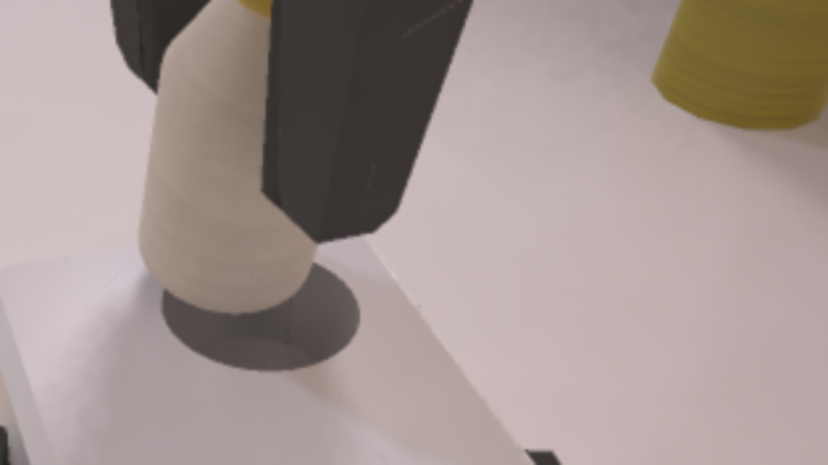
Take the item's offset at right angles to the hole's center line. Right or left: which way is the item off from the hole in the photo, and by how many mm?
Left, 3.2 mm

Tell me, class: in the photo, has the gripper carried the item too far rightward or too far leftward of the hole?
It has carried it too far leftward.

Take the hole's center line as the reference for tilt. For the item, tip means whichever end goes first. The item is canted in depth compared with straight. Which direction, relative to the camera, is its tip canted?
Away from the camera

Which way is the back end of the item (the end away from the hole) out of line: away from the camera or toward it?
Toward it

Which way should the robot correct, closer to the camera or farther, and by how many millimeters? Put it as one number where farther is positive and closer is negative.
-4.7 mm

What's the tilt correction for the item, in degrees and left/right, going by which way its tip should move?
6.3° right

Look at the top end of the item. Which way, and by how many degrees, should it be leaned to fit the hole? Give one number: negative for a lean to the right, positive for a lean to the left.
+6.3°
